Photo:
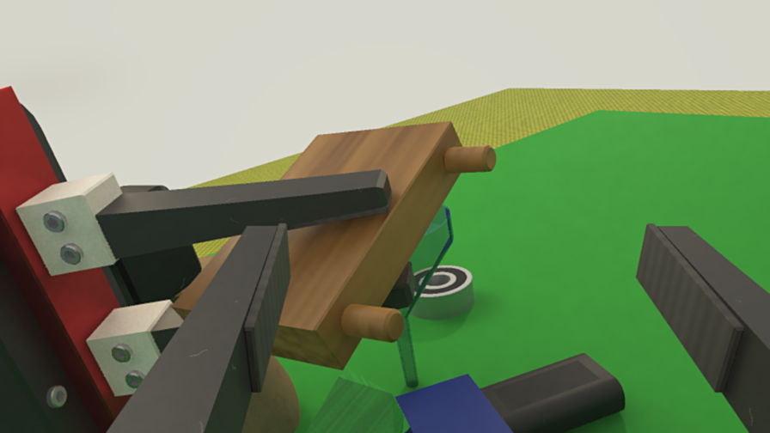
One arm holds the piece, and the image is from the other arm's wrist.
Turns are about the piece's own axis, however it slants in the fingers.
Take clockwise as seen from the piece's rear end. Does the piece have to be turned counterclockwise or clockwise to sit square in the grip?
counterclockwise
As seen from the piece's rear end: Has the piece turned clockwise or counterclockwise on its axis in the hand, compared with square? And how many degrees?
clockwise, 16°
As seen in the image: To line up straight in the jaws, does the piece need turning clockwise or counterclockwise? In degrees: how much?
clockwise, 16°
